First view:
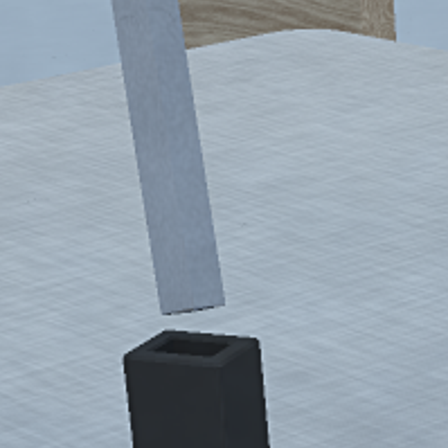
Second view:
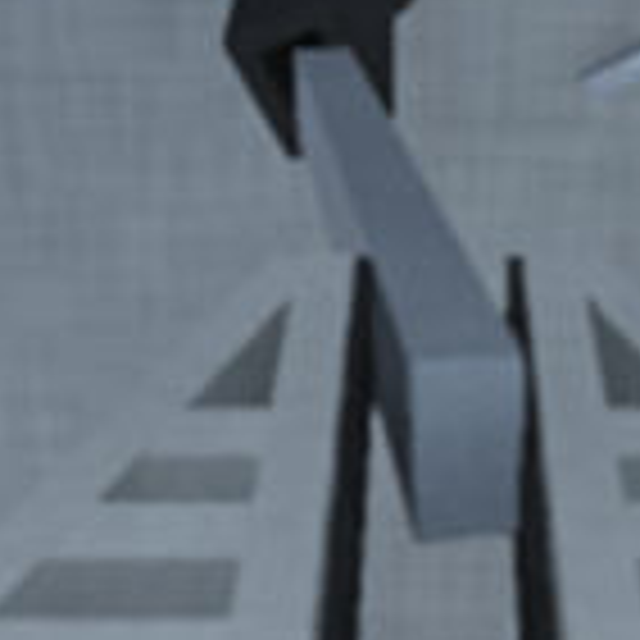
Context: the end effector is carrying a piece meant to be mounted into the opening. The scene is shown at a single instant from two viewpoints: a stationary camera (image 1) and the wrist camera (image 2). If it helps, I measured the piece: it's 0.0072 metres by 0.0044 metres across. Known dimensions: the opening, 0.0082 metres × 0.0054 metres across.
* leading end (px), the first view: (193, 310)
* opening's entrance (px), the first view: (191, 346)
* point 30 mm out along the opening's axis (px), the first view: (164, 92)
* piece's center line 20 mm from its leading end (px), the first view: (166, 140)
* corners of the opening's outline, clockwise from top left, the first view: (149, 350), (172, 336), (232, 341), (210, 356)
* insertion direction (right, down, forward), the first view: [0.04, 0.92, 0.40]
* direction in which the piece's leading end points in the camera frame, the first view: [0.14, 0.99, 0.08]
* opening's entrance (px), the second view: (308, 81)
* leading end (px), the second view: (323, 92)
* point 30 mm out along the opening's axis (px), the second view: (280, 302)
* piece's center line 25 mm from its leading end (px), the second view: (355, 169)
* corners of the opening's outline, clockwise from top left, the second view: (258, 54), (315, 30), (358, 107), (301, 131)
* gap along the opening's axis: 3.8 mm
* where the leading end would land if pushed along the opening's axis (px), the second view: (326, 70)
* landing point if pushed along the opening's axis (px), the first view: (196, 341)

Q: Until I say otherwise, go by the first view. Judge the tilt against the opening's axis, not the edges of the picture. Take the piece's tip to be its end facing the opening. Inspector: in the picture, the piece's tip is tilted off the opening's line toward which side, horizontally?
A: Right

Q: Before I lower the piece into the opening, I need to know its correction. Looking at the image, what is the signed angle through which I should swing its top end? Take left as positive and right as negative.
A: -2.9°

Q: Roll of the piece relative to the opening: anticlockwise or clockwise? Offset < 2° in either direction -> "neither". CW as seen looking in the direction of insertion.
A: clockwise

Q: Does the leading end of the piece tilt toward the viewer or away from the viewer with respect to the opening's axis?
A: toward

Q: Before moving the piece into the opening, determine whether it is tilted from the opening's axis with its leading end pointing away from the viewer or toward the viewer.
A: toward

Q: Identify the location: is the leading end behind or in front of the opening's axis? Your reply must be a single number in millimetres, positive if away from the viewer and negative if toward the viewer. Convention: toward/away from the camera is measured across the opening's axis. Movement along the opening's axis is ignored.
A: 1.7

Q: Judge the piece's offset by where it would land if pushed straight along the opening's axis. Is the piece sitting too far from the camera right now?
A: Yes

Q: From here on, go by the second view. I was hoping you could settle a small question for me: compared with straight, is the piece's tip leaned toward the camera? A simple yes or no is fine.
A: No

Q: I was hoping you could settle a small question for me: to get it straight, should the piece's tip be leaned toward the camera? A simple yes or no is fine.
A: Yes
